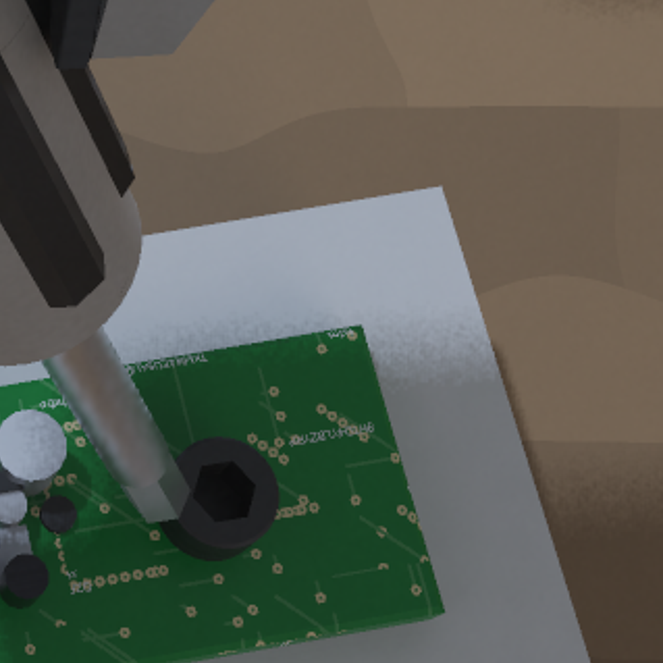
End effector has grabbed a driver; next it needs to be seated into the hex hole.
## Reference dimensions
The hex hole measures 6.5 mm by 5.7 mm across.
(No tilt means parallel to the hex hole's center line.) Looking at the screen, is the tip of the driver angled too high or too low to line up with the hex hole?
Too low

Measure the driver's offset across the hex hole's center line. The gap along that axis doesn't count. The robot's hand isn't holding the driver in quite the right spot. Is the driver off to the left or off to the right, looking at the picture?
It's off to the left.

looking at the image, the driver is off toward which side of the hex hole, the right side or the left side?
the left side

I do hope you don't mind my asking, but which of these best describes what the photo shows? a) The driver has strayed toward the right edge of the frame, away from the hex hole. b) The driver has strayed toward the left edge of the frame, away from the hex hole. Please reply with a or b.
b

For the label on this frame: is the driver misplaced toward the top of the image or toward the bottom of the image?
Bottom

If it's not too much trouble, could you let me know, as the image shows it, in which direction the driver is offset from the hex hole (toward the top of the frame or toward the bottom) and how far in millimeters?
Toward the bottom of the frame, 1 mm

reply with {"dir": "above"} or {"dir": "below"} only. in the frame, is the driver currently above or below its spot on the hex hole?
{"dir": "below"}

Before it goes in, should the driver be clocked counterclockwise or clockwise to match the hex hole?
counterclockwise

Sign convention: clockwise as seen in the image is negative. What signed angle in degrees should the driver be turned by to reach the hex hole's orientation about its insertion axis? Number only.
6

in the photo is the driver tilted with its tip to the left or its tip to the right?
right

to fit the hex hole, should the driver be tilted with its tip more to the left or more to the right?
left
